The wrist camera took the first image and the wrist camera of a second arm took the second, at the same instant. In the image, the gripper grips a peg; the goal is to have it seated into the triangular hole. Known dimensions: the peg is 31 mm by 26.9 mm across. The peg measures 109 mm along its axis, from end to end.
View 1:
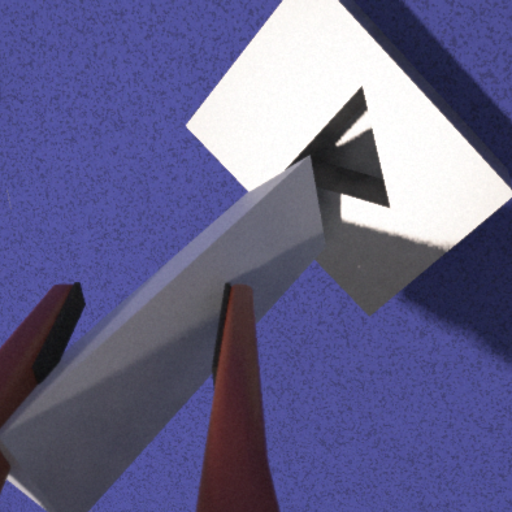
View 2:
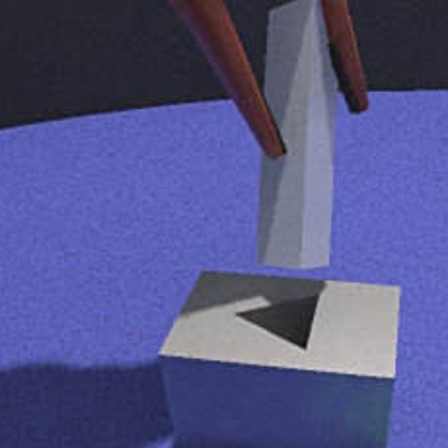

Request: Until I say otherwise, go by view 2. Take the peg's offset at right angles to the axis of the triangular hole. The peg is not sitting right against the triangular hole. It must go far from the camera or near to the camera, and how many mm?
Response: Near to the camera, by 16 mm.
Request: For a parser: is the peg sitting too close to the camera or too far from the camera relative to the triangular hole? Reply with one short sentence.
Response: It is too far from the camera.
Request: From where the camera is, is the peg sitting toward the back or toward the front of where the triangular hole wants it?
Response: back
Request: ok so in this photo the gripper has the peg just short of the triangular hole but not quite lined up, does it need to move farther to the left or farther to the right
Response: farther to the left
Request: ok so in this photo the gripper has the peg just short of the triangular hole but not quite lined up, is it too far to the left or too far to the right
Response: too far to the right
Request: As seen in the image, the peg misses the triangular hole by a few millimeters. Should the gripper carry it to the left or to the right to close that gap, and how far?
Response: To the left, 4 mm
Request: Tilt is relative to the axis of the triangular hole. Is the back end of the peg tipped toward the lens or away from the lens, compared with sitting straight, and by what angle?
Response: Away from the lens, 27°
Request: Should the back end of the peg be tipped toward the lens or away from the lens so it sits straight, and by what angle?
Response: Toward the lens, 27°
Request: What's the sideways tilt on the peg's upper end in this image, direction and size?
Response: Right, 3°
